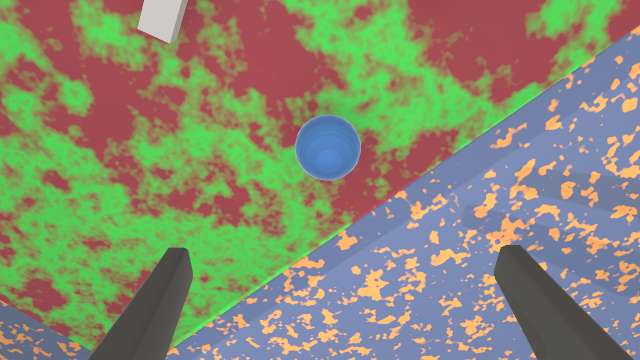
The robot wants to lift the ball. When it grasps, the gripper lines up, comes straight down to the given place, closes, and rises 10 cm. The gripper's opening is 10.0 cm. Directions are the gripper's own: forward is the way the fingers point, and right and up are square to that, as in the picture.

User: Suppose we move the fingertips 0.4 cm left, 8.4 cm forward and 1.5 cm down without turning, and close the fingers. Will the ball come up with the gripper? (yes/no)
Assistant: no

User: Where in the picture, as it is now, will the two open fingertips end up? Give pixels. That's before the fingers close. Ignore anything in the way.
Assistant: [231, 177] and [418, 176]

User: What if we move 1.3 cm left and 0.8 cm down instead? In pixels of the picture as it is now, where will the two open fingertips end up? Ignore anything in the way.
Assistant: [154, 281] and [452, 278]

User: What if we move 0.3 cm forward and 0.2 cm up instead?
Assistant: [192, 250] and [494, 248]

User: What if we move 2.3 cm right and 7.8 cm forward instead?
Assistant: [280, 157] and [479, 156]
